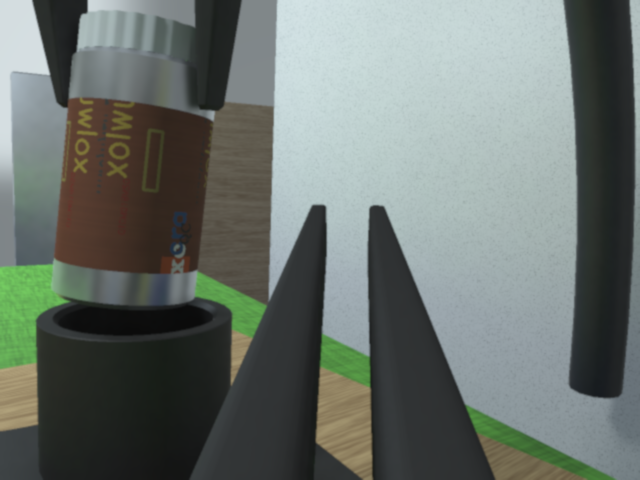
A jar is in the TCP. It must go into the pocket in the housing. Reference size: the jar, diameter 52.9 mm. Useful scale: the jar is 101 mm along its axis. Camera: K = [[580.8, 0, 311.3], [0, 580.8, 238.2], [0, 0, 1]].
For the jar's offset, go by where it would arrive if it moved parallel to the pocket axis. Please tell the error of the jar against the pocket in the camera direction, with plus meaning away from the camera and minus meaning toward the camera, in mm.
+7.8 mm

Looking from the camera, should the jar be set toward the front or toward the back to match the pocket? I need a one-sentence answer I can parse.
It should be set toward the front.

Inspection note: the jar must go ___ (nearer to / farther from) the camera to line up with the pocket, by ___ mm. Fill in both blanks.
Nearer to, 7.8 mm

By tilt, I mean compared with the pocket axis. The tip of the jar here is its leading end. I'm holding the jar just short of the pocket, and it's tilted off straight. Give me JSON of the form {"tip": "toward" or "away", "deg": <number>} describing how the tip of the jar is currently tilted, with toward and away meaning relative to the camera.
{"tip": "toward", "deg": 2}

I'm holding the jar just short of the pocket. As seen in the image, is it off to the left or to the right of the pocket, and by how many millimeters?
To the left, 5.0 mm

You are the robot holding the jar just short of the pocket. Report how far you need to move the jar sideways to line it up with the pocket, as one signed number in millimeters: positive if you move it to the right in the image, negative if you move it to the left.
+5.0 mm

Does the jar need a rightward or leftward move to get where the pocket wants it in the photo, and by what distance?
Rightward, 5.0 mm

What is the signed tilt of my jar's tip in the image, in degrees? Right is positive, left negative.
-5°

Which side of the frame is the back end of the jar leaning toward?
Right

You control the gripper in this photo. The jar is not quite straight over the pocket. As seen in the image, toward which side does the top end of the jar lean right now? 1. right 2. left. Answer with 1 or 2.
1
